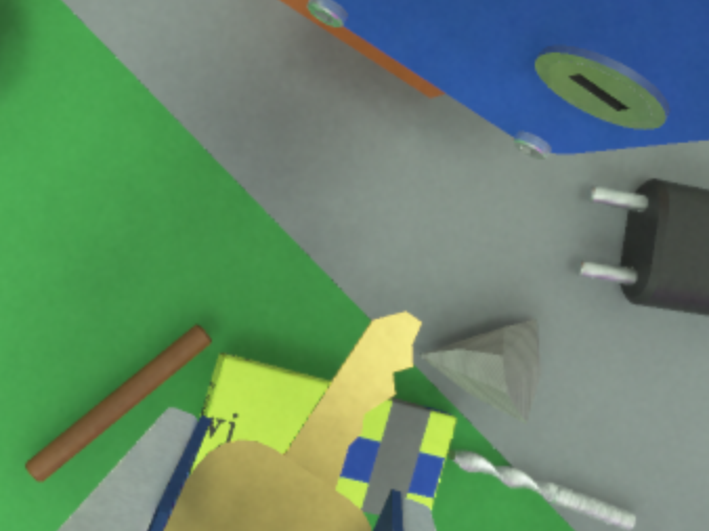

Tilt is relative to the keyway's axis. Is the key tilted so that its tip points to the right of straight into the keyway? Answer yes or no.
yes
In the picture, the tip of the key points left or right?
right
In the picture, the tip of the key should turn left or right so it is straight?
left
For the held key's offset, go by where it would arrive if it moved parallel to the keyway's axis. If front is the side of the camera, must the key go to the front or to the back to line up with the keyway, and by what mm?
To the front, 2.3 mm.
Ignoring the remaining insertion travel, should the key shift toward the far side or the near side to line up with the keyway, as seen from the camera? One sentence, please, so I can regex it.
It should shift toward the near side.
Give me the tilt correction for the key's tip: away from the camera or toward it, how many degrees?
Toward the camera, 6°
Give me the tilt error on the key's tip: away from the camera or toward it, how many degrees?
Away from the camera, 6°
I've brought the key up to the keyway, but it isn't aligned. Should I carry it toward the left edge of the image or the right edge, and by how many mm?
The right edge, 7.7 mm
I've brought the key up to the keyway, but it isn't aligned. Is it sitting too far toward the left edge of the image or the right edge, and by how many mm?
The left edge, 7.7 mm
